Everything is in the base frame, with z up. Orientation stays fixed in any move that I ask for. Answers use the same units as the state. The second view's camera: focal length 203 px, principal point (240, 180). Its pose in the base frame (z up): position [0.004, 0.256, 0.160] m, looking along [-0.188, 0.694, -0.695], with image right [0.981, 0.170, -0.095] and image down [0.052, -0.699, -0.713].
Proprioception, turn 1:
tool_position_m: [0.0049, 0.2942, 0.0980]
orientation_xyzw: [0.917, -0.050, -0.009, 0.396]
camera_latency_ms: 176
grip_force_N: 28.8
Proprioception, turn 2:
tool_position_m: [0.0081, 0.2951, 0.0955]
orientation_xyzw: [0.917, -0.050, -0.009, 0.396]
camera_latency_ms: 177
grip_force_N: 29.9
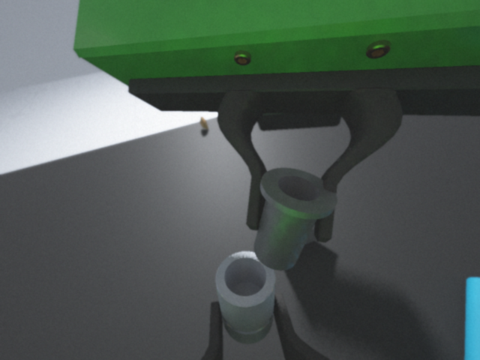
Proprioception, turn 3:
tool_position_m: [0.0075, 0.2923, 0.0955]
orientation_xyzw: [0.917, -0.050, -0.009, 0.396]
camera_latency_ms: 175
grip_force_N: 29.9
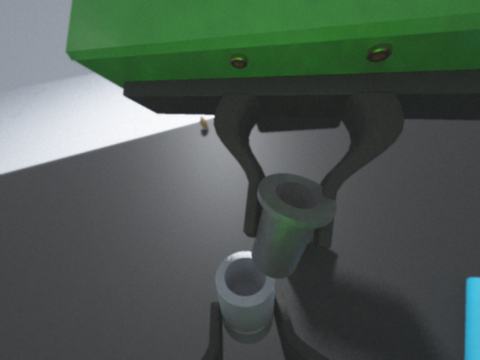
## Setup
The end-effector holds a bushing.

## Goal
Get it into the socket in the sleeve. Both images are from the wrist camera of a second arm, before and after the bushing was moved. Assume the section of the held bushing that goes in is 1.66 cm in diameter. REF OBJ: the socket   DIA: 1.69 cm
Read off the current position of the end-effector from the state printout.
[0.0075, 0.2923, 0.0955]
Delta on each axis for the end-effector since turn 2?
[-0.0006, -0.0028, 0.0000]
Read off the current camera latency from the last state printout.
175 ms
